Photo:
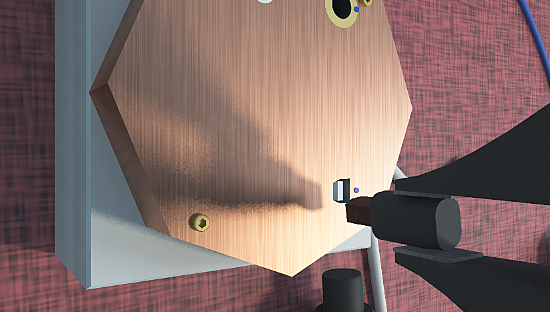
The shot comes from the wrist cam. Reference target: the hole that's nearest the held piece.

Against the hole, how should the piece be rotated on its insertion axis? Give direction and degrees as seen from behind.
Clockwise 8°
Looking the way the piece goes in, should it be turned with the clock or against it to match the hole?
With it
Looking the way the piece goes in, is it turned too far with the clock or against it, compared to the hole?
Against it
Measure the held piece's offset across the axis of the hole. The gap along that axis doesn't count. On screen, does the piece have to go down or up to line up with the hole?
Up
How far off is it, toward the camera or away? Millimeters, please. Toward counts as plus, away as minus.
+2 mm
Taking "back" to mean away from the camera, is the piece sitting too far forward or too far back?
too far forward
